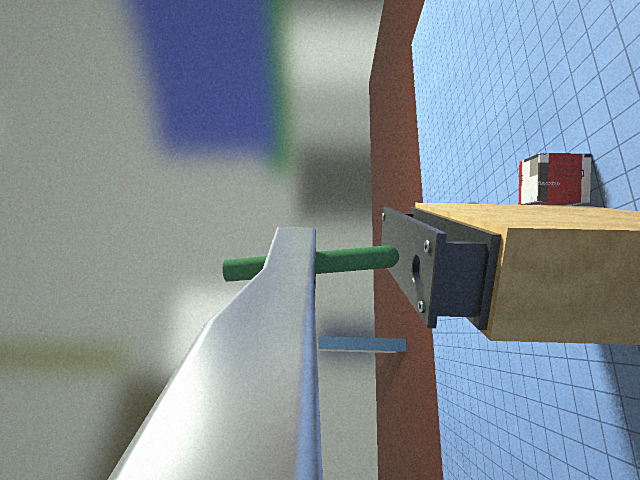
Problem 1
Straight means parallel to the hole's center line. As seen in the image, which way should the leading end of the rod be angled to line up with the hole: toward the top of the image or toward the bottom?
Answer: bottom
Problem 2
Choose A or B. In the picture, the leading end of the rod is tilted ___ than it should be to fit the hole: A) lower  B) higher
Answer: B
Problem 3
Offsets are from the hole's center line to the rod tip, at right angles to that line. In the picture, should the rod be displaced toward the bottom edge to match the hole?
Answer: Yes
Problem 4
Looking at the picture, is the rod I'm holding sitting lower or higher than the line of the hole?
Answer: higher
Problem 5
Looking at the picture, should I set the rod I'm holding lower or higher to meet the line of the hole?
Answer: lower
